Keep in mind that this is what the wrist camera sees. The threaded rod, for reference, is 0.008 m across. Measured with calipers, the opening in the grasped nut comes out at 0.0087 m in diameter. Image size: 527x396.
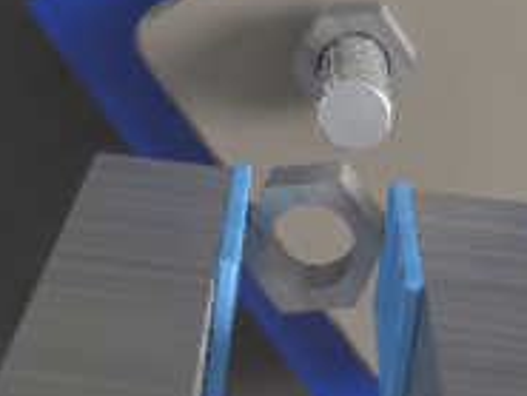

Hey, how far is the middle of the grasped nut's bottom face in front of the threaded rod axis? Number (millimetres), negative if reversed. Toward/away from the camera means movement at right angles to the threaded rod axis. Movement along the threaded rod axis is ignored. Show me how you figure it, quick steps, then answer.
Leading end at [316, 223], threaded rod at [354, 117]
Gap along the axis ≈ 6.4 mm
Pushed straight on, it lands at [317, 200]
Its miss has a component of 84.1 px away from the viewer
Scale that way ≈ 9.0 px/mm
Offset = 84.1 / 9.0 = 9.3 mm
So: -9.3

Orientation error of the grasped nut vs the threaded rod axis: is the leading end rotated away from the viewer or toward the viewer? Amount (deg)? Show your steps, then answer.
If it were straight, the grasped nut would be seen about 22° from end-on
It's seen about 20° from end-on
Its back end leans 22 - 20 = 2° toward the viewer, so its leading end points away from the viewer
So: away, 2°
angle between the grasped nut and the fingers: 6°
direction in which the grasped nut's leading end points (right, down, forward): [0.09, -0.16, 0.98]
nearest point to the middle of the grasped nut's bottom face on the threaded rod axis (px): [354, 137]
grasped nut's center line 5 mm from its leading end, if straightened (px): [315, 243]
